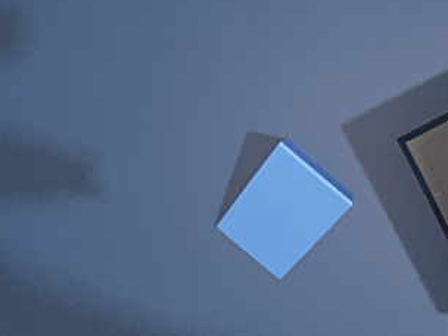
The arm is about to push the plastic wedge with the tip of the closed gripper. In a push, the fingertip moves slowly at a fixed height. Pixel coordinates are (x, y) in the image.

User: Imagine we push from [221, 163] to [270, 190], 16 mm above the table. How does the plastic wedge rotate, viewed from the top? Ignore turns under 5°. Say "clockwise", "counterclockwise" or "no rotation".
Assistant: no rotation
